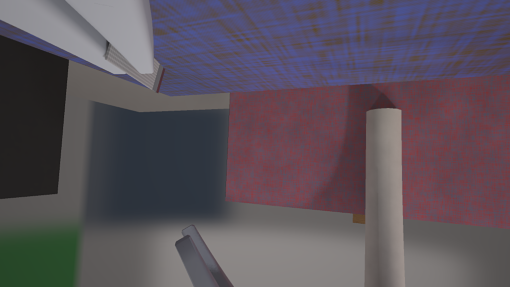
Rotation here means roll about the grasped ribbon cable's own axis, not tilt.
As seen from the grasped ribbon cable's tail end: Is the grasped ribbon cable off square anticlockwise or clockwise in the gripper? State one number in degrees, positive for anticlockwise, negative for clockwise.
-18
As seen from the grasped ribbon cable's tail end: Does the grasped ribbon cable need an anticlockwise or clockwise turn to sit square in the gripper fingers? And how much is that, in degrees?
Anticlockwise, 18°
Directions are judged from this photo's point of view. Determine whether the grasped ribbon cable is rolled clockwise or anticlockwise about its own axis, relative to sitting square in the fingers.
Clockwise
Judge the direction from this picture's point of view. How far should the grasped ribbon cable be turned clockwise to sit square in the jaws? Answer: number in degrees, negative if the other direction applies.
-18
